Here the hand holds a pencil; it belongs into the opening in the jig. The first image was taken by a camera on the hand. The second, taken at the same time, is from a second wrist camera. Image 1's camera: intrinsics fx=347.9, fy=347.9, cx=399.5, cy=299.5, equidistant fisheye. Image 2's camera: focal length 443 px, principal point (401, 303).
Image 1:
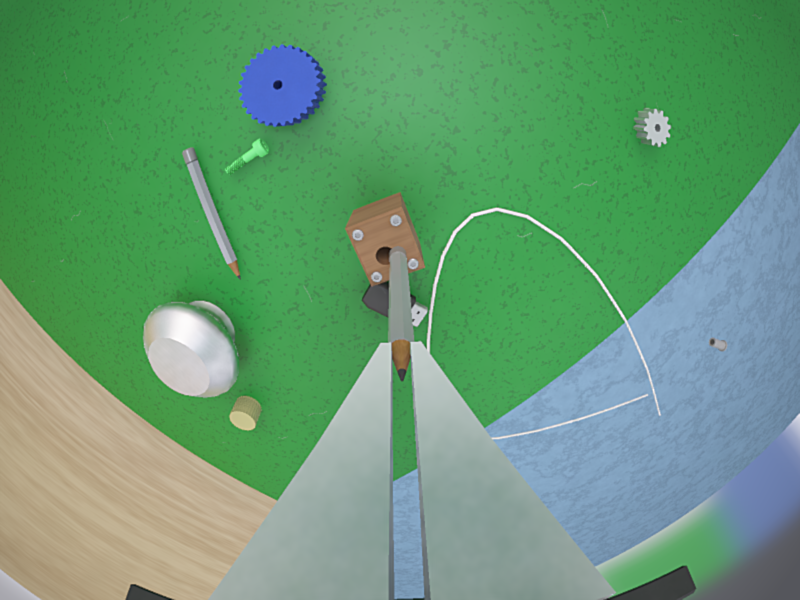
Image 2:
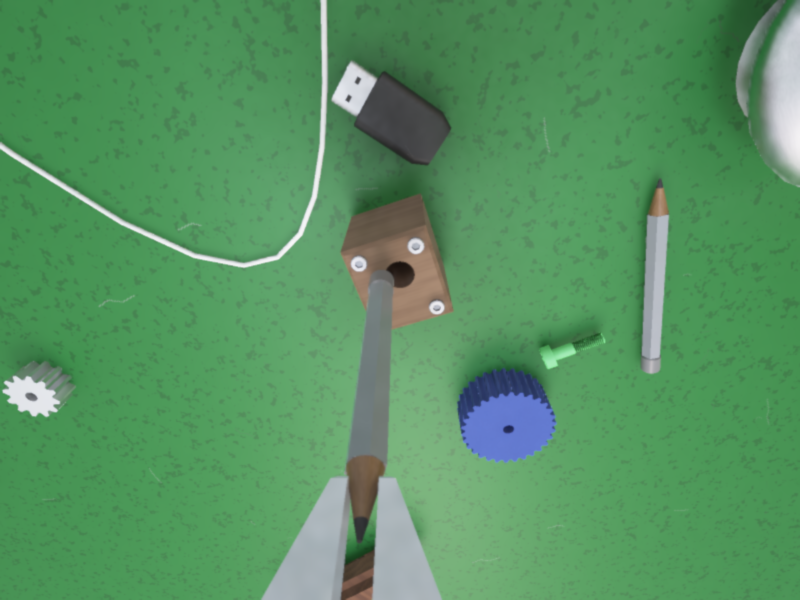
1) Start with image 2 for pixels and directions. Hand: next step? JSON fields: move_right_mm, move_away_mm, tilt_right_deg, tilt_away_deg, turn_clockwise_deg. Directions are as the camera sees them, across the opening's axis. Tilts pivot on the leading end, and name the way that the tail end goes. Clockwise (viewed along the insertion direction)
{"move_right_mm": 6.8, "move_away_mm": -1.9, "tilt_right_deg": 0, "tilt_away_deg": 0, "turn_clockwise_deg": 0}

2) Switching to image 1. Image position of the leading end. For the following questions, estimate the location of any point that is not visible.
(397, 253)

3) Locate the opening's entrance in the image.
(385, 255)

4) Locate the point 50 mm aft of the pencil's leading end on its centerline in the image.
(399, 295)

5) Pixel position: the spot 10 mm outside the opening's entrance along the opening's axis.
(385, 262)

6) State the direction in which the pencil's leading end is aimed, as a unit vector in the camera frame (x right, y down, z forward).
[-0.02, -0.47, 0.88]

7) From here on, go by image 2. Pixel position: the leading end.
(381, 279)

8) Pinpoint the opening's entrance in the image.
(400, 274)

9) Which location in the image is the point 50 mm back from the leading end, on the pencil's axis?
(374, 359)

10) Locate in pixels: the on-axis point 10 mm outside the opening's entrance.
(399, 286)

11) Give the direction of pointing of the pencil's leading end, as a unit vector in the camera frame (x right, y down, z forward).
[0.00, -0.48, 0.88]

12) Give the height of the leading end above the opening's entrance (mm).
1.1 mm

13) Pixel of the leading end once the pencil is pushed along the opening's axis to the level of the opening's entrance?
(381, 278)

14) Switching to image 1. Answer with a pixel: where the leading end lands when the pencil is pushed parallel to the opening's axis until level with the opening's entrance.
(397, 252)

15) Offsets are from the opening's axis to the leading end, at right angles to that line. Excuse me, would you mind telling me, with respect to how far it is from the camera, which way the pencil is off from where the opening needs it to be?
Too near the camera

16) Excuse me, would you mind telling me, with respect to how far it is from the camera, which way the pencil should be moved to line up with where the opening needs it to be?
Farther from the camera
